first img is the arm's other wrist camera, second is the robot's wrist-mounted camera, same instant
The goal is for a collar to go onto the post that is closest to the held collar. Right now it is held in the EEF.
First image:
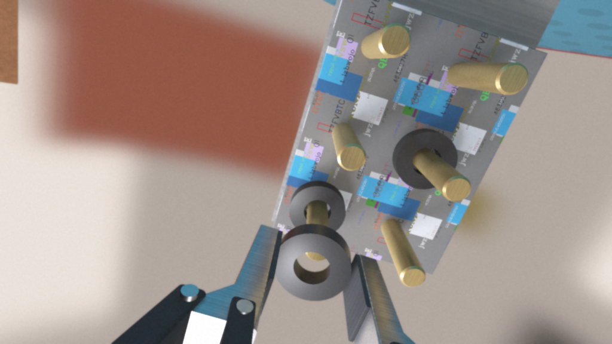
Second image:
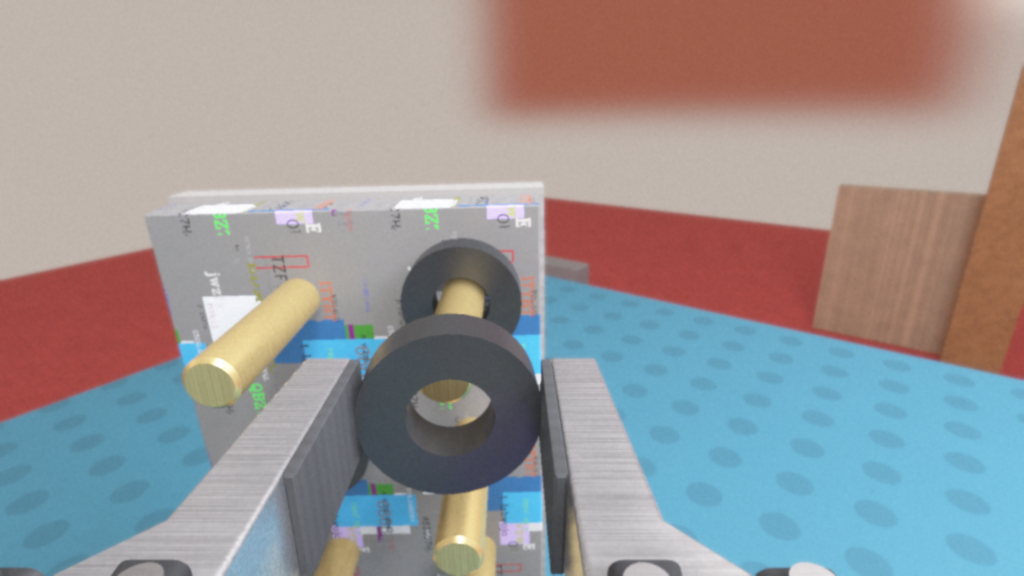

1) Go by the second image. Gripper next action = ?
Swing the collar's tail end 5 degrees left, pivoting on its leading end. Shift the collar 1.8 mm left. Then push it straight on.

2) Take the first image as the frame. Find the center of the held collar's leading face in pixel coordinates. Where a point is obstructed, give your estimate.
(313, 256)

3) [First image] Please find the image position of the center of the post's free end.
(317, 251)

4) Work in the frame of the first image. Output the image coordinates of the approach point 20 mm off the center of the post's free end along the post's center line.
(318, 281)

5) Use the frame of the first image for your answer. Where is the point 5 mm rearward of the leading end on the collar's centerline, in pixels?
(312, 263)

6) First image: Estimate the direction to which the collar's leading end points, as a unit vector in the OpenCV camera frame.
[0.12, -0.29, 0.95]

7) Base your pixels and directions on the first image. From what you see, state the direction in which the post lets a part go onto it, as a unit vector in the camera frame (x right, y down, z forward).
[0.03, -0.32, 0.95]

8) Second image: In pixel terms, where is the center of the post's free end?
(444, 380)

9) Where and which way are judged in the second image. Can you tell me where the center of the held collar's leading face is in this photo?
(451, 391)

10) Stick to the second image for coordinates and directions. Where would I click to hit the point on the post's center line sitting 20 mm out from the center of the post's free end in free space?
(429, 445)

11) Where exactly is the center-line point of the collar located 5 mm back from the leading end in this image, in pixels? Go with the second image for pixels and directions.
(450, 406)

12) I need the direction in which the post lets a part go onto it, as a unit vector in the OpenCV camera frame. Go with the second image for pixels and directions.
[0.00, -0.34, 0.94]

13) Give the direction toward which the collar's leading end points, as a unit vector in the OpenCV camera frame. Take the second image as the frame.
[-0.09, -0.33, 0.94]

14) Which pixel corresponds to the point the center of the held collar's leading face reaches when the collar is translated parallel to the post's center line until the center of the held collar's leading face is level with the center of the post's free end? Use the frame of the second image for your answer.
(453, 379)

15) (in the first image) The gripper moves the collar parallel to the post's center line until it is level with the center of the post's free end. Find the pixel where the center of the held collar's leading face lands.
(313, 250)

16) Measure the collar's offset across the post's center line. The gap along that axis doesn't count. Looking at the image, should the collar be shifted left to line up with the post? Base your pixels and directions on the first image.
No

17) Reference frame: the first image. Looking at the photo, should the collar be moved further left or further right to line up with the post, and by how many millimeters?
Further right, 1.8 mm
